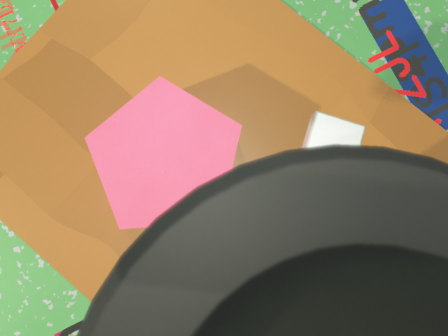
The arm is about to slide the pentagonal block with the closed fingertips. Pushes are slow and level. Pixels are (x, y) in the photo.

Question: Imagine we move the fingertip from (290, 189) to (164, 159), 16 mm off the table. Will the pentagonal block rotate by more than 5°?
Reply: No
